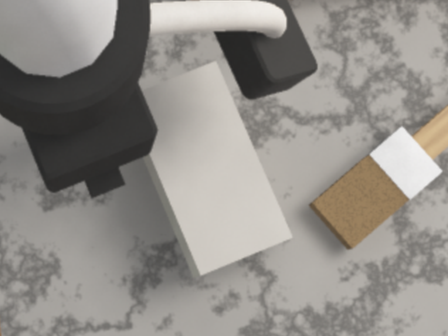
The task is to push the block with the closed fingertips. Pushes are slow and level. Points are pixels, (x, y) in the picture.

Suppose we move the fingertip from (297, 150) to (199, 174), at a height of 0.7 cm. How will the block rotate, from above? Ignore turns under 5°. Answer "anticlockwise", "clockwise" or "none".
none

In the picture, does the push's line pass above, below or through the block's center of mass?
Through it

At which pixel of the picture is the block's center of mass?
(204, 171)

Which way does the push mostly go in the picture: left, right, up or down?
left
